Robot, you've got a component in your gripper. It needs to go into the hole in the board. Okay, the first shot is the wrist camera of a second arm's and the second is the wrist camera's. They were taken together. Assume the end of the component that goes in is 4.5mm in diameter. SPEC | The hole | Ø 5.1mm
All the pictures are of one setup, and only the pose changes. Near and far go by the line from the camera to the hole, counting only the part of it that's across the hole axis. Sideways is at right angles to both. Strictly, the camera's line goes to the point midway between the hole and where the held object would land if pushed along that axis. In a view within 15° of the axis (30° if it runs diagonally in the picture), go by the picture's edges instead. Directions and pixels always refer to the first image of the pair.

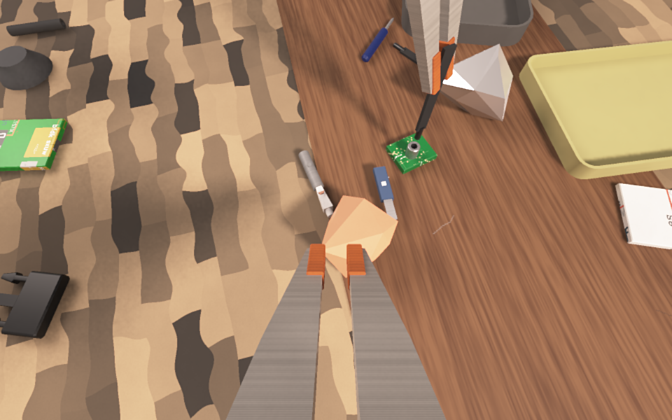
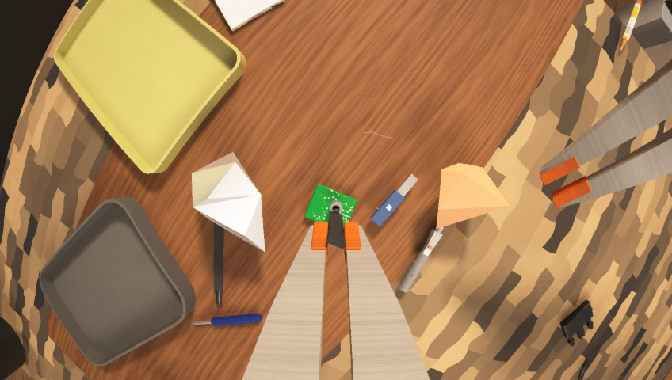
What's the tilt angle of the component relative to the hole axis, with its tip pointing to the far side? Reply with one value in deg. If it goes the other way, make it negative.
0
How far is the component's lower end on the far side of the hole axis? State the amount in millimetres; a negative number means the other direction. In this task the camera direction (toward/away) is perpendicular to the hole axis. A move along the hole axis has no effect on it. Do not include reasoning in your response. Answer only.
0
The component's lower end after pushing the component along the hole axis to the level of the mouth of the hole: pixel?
(414,146)
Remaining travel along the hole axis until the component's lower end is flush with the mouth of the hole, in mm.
10 mm

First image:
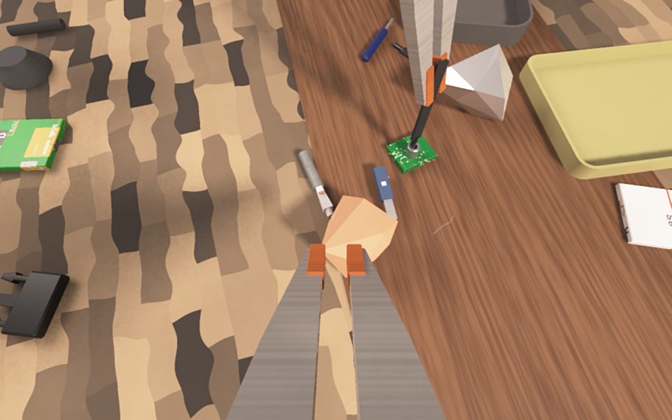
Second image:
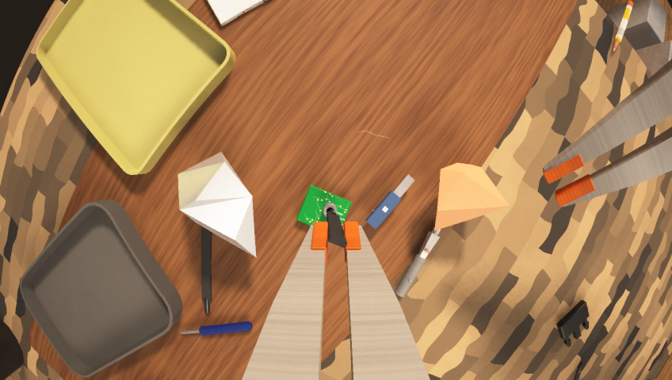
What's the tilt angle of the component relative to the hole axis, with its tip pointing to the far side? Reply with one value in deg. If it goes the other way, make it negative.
-1
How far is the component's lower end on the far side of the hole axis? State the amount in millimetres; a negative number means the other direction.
-1
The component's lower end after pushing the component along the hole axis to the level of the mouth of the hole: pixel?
(412,146)
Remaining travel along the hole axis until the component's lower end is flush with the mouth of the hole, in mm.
0 mm

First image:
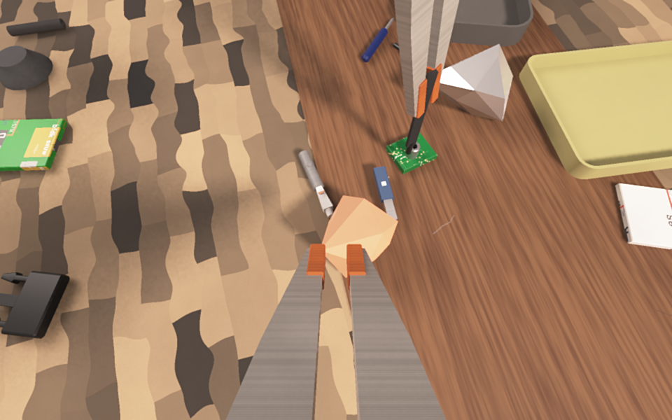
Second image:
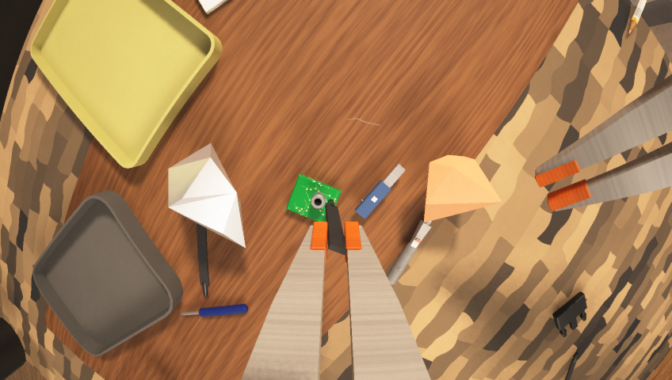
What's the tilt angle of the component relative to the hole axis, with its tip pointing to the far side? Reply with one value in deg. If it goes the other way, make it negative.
3
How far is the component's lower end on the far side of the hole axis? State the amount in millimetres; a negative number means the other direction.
-8
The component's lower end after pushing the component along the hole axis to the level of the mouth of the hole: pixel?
(407,153)
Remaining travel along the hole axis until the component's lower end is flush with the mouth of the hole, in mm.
1 mm

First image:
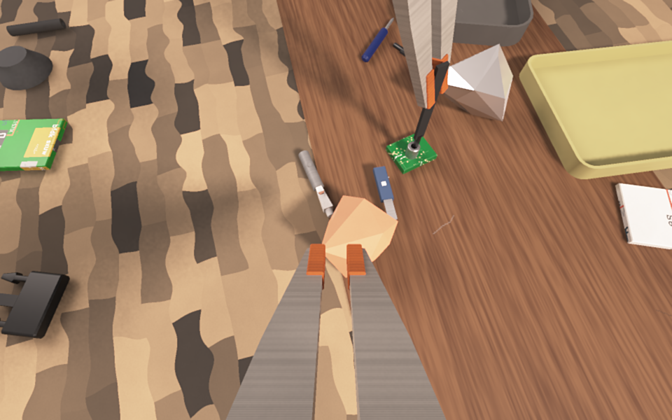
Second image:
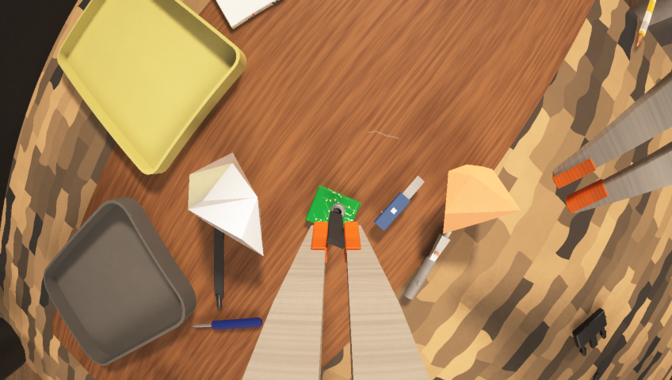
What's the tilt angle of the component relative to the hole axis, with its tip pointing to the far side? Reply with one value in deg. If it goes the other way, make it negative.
3
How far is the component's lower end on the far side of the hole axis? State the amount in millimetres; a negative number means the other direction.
1
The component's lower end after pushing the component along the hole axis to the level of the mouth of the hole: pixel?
(415,145)
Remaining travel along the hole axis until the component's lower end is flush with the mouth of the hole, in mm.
1 mm

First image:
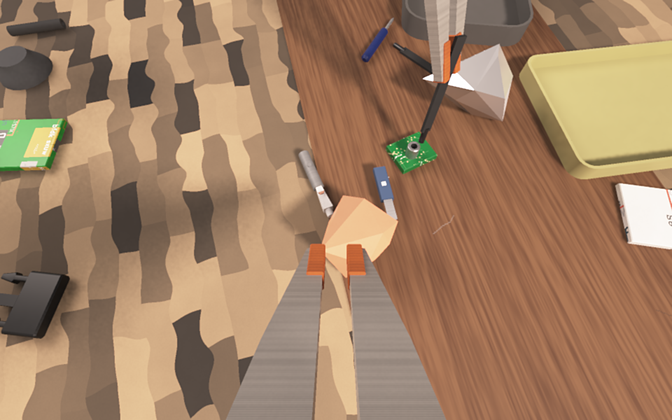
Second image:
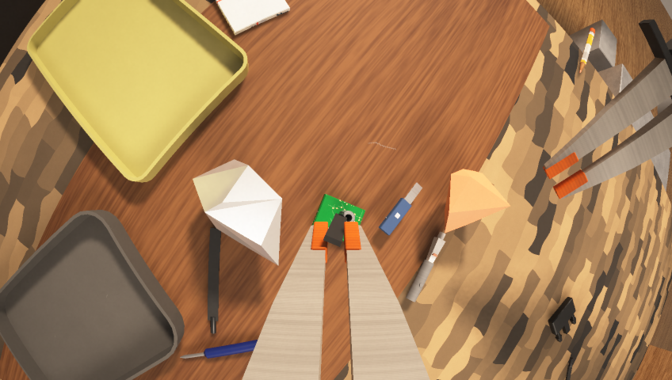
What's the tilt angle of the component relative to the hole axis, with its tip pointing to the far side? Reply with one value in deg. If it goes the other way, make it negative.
-16
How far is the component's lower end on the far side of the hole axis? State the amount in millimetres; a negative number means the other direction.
4
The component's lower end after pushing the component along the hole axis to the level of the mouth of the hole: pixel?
(420,143)
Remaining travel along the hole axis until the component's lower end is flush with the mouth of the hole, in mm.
2 mm
